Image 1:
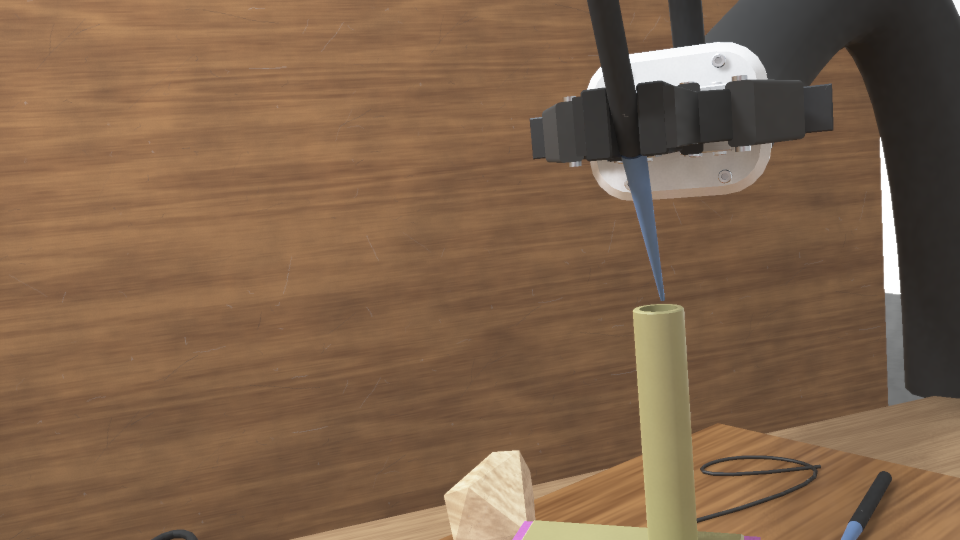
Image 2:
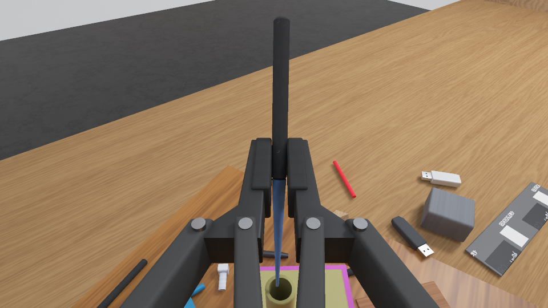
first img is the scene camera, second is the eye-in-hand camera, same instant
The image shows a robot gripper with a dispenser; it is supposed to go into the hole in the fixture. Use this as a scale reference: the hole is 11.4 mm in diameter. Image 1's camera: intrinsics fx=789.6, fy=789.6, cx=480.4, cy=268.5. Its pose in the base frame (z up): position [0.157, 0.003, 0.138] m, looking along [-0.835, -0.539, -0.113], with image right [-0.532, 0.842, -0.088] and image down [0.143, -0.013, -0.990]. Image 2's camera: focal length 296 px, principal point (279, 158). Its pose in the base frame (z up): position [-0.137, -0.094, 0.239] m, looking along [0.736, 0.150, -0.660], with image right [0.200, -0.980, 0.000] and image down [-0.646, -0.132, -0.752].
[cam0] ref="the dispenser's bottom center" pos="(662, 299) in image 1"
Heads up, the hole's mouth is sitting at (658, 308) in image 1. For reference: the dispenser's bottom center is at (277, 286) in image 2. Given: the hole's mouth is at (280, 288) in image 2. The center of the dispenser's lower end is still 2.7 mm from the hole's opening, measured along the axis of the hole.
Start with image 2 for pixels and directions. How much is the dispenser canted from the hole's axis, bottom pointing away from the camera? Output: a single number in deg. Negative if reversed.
-33

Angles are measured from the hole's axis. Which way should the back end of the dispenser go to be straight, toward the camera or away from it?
Toward the camera, by 33°.

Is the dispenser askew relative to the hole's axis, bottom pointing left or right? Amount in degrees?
1° left
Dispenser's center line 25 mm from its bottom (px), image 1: (649, 235)
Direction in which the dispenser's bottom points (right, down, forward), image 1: [0.28, 0.75, 0.60]
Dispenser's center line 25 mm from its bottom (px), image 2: (278, 237)
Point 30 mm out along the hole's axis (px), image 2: (280, 256)
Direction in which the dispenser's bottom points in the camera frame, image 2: [-0.02, 0.99, 0.14]
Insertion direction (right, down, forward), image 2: [0.00, 0.75, 0.66]
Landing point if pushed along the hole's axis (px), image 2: (277, 288)
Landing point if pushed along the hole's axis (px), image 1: (663, 308)
